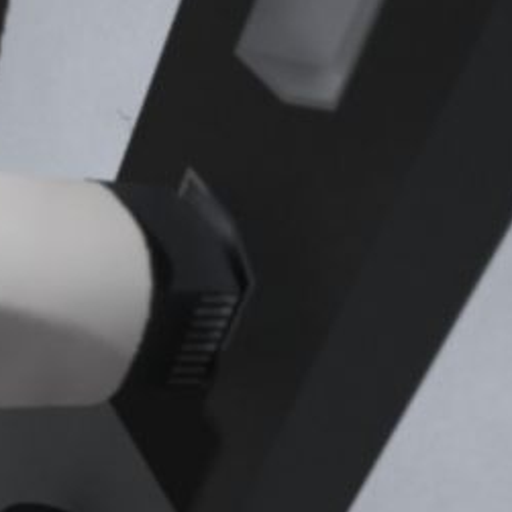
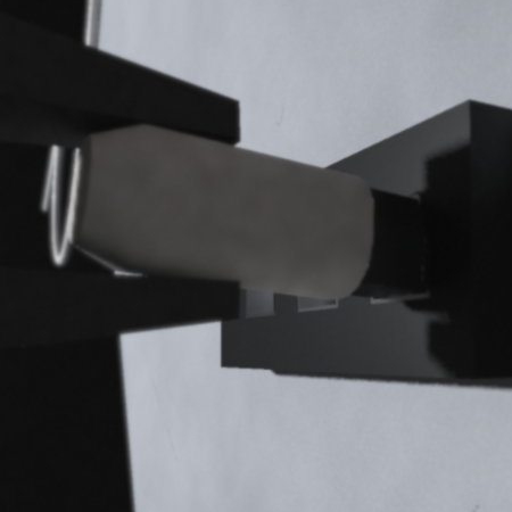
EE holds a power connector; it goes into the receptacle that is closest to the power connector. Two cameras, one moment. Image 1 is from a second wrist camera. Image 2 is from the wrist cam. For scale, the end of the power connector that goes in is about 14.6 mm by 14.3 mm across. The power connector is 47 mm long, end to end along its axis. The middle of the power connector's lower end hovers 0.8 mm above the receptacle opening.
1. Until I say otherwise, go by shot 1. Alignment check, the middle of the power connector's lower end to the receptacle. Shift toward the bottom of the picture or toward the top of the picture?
Up
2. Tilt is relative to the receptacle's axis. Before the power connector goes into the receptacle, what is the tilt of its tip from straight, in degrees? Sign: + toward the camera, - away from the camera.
-4°
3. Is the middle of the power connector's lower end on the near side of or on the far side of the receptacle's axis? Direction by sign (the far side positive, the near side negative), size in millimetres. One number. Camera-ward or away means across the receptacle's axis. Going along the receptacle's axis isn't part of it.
+0.5
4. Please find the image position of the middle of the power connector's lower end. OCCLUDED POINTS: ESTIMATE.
(182, 295)
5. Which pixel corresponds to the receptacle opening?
(193, 287)
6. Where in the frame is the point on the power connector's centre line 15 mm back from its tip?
(41, 291)
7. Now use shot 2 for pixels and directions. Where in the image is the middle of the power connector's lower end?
(397, 249)
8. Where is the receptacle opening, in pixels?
(398, 250)
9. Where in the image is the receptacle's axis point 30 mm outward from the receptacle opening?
(216, 236)
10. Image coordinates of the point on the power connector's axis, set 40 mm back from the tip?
(139, 201)
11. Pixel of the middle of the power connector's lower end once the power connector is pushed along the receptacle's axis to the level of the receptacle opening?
(401, 250)
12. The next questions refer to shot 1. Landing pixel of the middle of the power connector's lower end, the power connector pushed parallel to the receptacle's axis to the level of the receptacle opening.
(189, 296)
